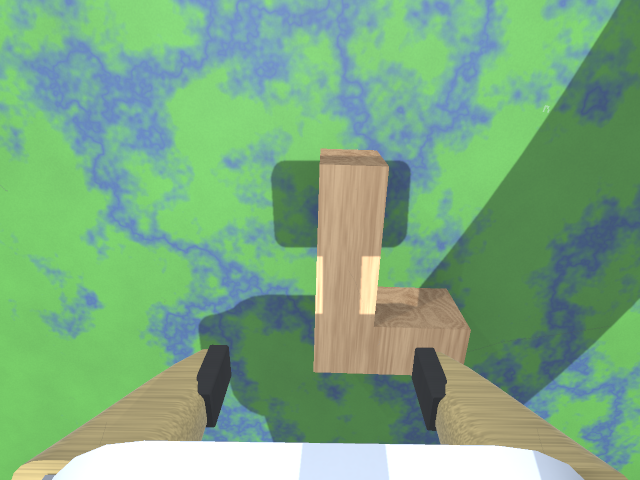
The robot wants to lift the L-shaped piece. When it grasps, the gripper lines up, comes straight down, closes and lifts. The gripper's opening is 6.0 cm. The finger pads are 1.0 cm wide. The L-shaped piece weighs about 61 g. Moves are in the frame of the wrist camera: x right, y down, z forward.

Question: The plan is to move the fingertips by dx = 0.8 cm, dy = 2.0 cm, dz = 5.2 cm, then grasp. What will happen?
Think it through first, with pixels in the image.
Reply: Open fingertips: (273, 370) and (404, 372)
Their height above the table: 2.2 cm
Way in: clear.
Between the pads: nothing. They close 0.3 cm to the side of it.
Answer: The fingers miss it, and close on air.
